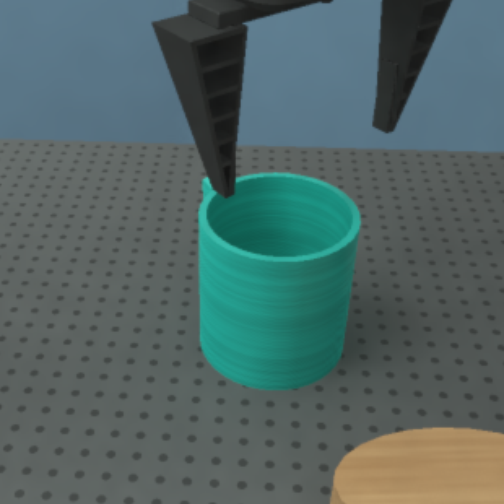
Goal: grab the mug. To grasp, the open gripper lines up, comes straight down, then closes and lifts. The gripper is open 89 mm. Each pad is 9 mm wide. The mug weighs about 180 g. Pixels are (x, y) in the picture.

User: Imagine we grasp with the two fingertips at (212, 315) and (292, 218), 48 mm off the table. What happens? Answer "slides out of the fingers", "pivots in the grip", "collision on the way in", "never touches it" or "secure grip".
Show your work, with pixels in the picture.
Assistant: Way in: clear.
The fingers overlap it by 30 mm from their tips.
Width at the pads: 72 mm
Once gripped, the pads press on it about 10° from head-on.
Weight: about 180 g
Center of mass: (267, 282), 4 mm horizontally from the middle of where it's gripped
The pads can hold that.
Answer: secure grip
